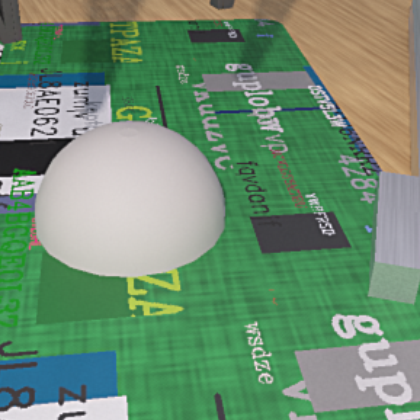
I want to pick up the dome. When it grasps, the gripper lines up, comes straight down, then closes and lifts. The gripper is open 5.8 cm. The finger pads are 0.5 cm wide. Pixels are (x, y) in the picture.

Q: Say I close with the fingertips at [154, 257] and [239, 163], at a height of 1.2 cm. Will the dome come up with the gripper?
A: No
